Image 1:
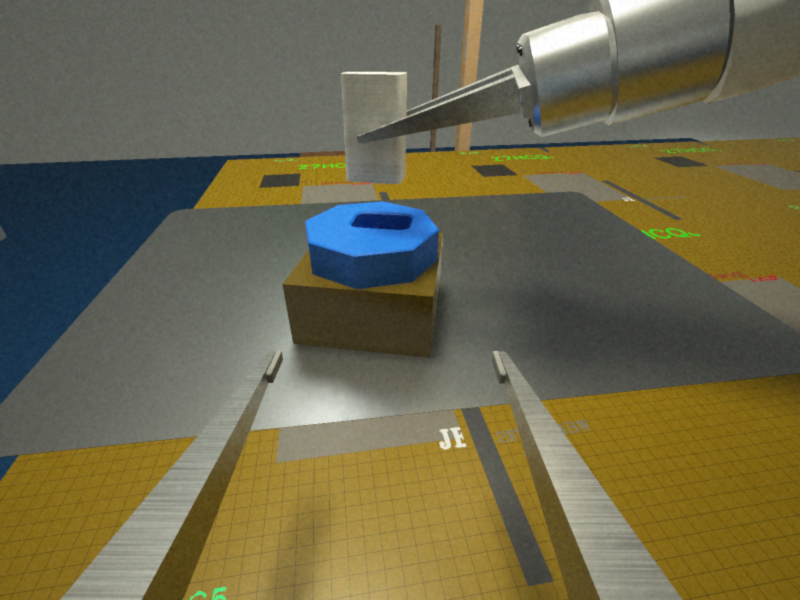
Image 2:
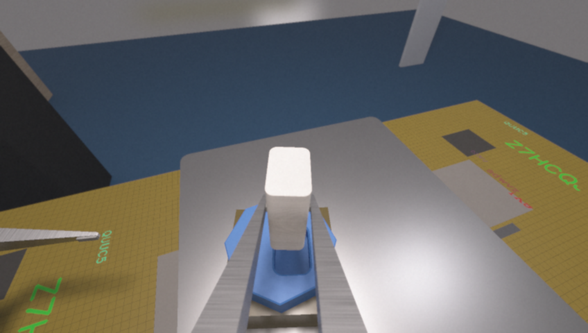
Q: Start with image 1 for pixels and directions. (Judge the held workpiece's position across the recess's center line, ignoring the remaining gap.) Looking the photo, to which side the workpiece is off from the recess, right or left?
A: Left
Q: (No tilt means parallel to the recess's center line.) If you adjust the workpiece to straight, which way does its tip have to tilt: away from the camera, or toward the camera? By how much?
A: Away from the camera, 1.9 degrees
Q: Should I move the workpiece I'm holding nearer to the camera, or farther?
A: I should move it farther.
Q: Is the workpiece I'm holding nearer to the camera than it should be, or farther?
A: It's nearer than it should be.
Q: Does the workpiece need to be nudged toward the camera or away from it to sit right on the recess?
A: Away from it
